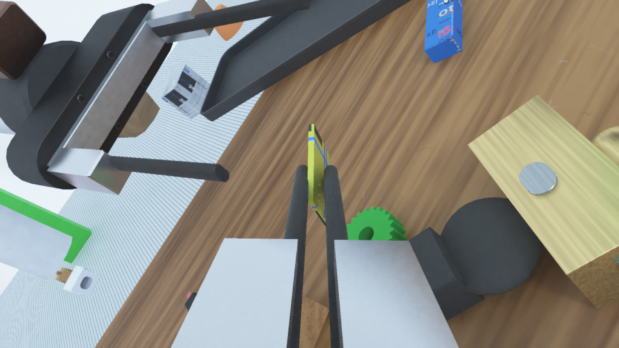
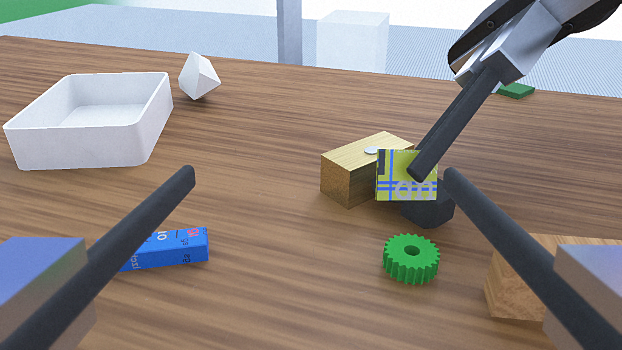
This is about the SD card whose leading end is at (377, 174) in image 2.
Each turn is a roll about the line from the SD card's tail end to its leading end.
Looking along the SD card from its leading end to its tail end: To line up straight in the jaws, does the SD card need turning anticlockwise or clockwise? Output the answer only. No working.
anticlockwise
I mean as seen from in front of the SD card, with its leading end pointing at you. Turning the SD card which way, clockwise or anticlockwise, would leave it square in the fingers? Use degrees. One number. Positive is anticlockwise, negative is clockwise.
16
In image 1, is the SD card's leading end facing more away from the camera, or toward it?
away
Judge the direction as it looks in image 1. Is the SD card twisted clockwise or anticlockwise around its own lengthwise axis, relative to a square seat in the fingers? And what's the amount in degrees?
16° anticlockwise
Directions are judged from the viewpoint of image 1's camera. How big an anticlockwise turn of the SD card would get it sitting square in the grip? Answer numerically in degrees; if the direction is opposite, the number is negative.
-16
